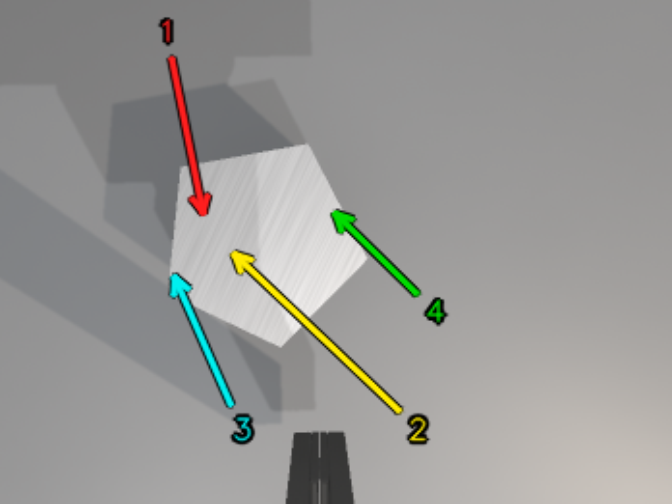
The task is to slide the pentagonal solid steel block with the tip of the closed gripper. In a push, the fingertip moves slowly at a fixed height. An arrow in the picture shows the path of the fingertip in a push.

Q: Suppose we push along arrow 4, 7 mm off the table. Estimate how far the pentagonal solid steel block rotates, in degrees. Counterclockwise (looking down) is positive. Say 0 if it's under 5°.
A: 26
